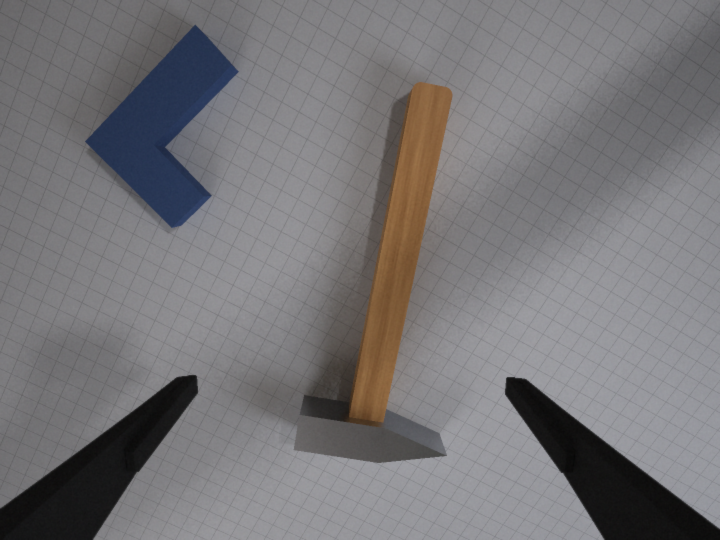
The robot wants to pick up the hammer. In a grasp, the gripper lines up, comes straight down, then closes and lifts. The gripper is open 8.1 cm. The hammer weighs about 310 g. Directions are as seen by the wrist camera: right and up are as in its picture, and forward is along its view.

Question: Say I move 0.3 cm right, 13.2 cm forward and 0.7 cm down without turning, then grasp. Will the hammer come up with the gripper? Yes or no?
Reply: Yes

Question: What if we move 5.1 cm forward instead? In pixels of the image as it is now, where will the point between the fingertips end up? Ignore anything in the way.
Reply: [354, 348]

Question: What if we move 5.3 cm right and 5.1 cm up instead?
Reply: [551, 189]

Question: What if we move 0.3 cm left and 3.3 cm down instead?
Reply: [339, 508]

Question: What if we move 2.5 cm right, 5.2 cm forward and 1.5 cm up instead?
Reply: [419, 309]

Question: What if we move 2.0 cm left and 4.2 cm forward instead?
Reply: [299, 352]

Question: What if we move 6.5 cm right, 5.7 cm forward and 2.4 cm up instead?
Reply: [517, 286]
